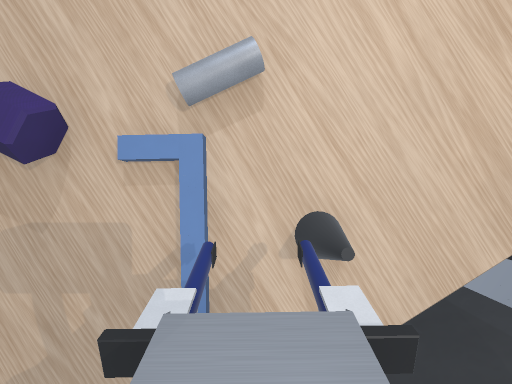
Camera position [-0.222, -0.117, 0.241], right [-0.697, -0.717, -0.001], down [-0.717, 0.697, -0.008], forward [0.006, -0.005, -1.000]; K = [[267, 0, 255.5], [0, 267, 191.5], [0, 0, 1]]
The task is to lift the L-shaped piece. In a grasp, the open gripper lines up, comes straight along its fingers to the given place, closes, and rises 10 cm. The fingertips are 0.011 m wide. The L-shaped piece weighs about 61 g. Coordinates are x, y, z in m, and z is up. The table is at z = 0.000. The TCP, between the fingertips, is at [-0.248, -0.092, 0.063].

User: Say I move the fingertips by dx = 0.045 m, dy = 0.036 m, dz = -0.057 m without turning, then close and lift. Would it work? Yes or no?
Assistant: Yes
